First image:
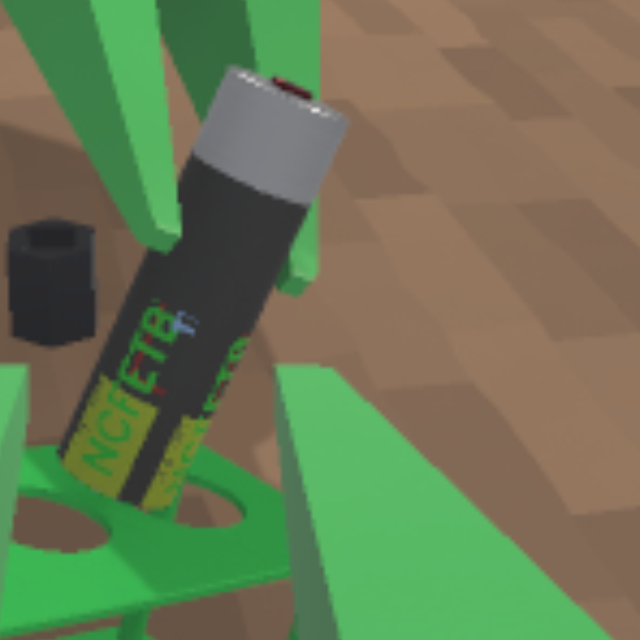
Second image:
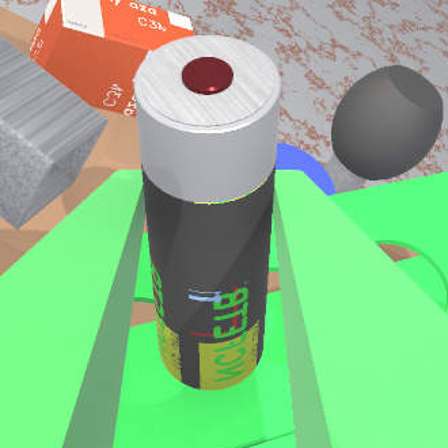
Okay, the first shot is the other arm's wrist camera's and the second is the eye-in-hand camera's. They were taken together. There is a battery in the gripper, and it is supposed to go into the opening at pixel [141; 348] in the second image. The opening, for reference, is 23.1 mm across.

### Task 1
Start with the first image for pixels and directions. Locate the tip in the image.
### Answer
(114, 477)
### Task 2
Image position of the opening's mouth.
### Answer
(181, 497)
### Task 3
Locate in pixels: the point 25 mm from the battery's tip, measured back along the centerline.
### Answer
(174, 345)
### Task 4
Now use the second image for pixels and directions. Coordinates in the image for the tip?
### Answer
(211, 342)
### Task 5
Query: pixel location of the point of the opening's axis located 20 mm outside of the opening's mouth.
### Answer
(153, 295)
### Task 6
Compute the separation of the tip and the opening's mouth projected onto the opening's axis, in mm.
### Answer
3
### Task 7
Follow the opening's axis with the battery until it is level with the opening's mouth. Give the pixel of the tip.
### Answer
(208, 350)
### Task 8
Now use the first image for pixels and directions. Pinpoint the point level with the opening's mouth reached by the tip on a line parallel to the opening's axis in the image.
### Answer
(109, 495)
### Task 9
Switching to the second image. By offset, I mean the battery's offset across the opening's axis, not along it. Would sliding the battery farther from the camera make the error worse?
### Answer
Yes
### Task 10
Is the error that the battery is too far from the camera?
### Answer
Yes
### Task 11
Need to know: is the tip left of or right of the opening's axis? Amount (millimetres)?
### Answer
13 mm right
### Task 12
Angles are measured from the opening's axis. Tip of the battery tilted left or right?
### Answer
Right
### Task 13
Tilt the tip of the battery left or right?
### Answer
Left
